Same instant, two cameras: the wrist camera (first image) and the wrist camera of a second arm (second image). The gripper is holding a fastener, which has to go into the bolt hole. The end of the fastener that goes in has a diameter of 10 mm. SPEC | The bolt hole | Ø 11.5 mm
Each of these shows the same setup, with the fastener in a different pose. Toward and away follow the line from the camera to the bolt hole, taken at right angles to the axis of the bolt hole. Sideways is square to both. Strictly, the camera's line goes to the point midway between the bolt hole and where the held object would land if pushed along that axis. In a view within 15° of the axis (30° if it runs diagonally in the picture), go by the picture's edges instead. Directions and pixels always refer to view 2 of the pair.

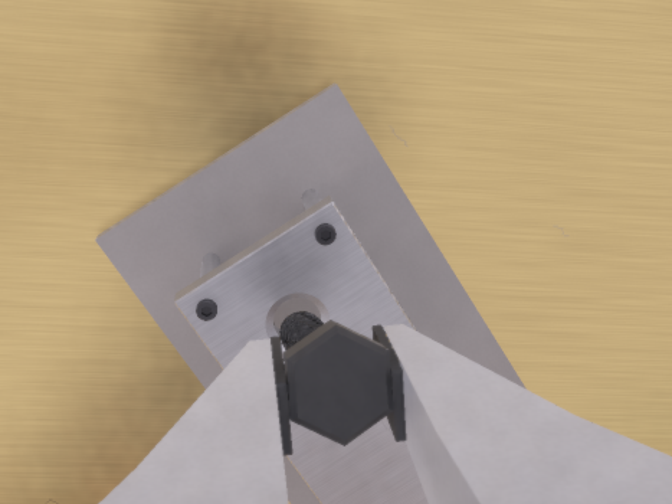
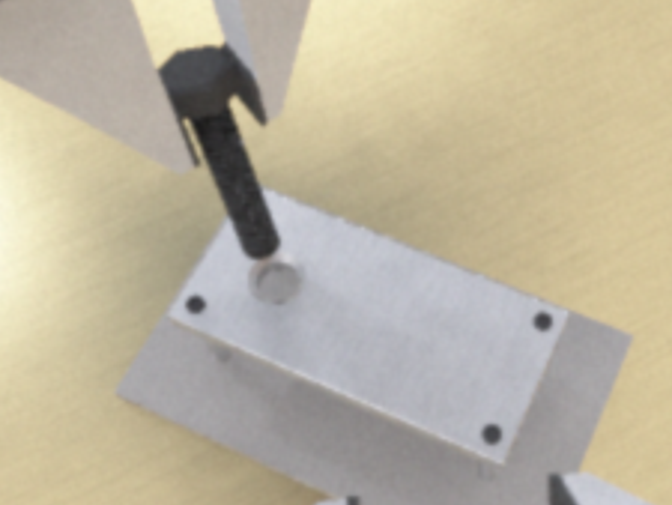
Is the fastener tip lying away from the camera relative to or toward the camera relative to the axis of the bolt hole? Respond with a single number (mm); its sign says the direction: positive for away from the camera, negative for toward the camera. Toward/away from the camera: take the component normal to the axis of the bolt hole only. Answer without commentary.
3
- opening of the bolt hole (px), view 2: [276, 278]
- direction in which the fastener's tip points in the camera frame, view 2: [0.14, 0.64, 0.75]
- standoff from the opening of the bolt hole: 13 mm

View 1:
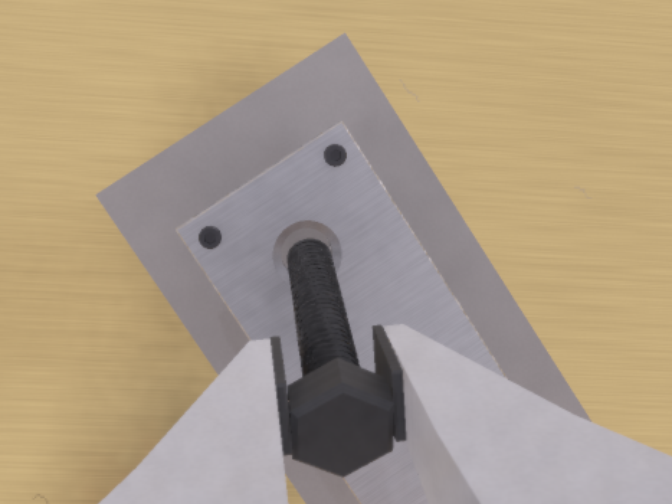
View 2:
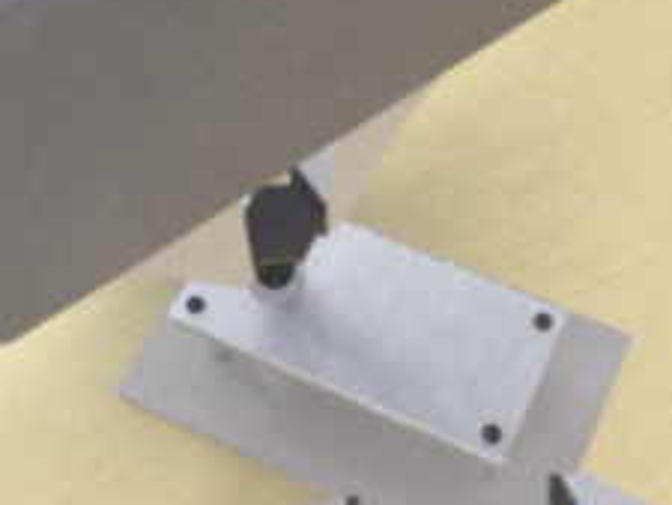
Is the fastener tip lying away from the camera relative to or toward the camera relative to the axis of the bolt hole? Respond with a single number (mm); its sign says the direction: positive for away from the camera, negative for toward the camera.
0
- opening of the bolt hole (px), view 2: [276, 278]
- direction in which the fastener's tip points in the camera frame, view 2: [-0.17, 0.18, 0.97]
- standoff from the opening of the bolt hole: 4 mm

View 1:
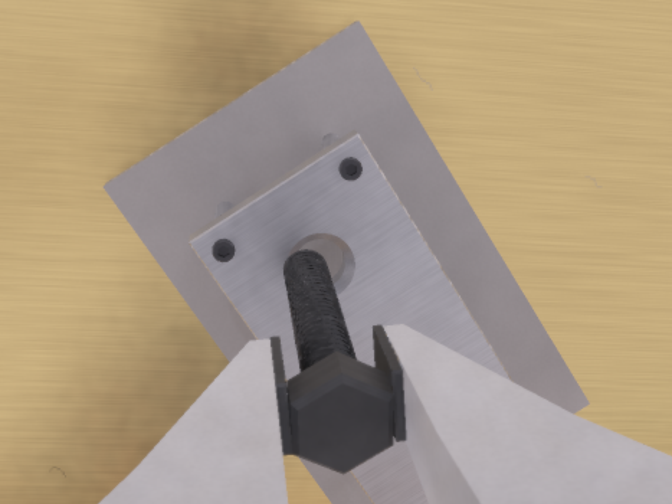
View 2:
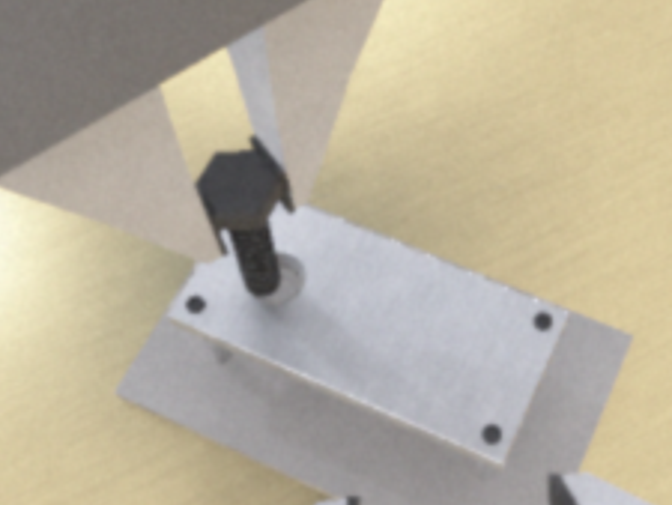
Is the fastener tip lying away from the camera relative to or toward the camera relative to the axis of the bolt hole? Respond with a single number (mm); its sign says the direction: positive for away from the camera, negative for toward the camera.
0
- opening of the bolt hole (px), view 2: [276, 278]
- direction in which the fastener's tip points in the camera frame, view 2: [-0.06, 0.36, 0.93]
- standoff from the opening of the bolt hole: 2 mm

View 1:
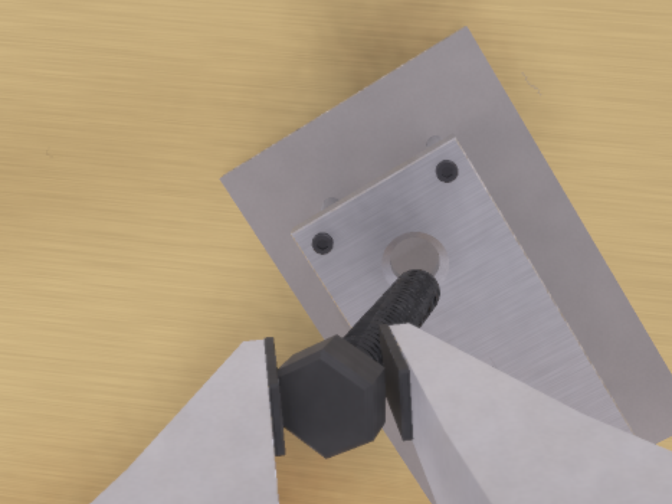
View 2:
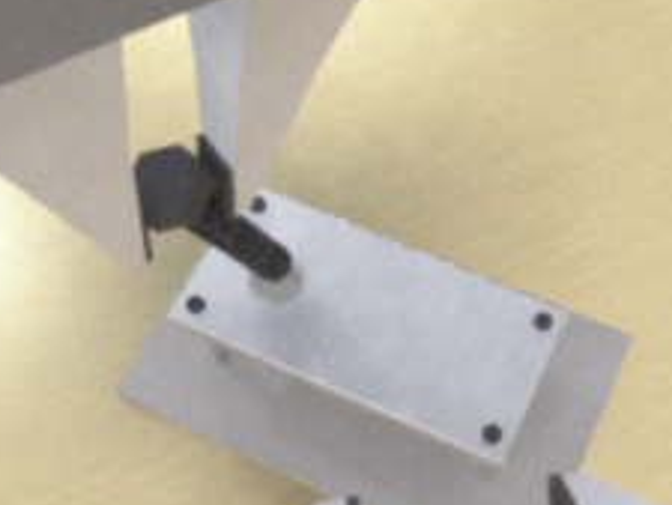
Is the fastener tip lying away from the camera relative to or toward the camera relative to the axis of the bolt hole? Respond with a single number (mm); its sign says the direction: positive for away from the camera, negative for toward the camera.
-2
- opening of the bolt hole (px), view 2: [276, 278]
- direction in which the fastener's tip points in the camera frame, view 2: [0.27, 0.28, 0.92]
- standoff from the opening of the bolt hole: 11 mm
